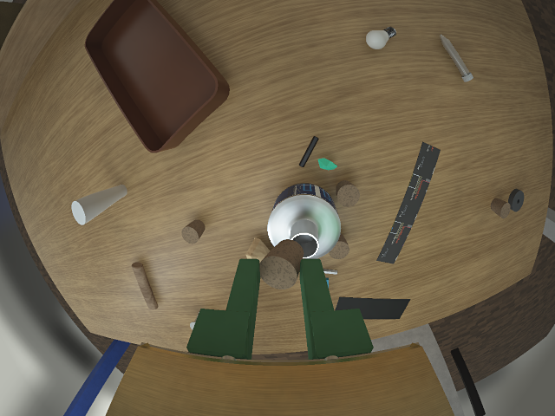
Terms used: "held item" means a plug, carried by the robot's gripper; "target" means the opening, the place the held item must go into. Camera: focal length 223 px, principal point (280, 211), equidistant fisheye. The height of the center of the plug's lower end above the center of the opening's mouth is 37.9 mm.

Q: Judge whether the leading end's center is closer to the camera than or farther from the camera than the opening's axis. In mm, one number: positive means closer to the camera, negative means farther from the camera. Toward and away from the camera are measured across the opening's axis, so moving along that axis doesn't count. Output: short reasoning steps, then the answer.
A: Leading end at (289, 252), opening at (303, 246)
Gap along the axis ≈ 37.9 mm
Pushed straight in, it lands at (292, 227)
Its miss has a component of 17.6 px closer to the camera
Scale that way ≈ 1.03 px/mm
Offset = 17.6 / 1.03 = 17.1 mm
So: 17.1

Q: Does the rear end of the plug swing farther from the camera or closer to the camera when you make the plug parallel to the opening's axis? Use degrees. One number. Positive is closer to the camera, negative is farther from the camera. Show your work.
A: Leading end at (289, 252)
20 mm back along its center line: (280, 268)
If it were straight, that would be at (287, 269)
The difference has a component of 0.5 px closer to the camera
At about 1.29 px/mm, that's 0.5 / 1.29 = 0.4 mm
Its rear end leans asin(0.4 / 20) = 1° that way, so its leading end points farther from the camera
So: -1

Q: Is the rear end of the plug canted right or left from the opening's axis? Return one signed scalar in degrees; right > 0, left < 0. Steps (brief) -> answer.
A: Leading end at (289, 252)
20 mm back along its center line: (280, 268)
If it were straight, that would be at (287, 269)
The difference has a component of 7.0 px left
At about 1.63 px/mm, that's 7.0 / 1.63 = 4.3 mm
Its rear end leans asin(4.3 / 20) = 12° that way, so its leading end points right
So: -12

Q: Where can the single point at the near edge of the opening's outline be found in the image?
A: (304, 234)

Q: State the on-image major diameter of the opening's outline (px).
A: 27 px

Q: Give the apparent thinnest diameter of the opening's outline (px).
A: 23 px

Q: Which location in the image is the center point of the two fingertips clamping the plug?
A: (280, 268)

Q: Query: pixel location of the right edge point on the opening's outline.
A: (317, 247)

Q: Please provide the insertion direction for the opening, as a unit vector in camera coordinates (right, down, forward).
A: [0.11, -0.37, 0.92]

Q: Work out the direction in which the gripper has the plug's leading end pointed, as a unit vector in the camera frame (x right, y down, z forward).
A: [0.32, -0.33, 0.89]
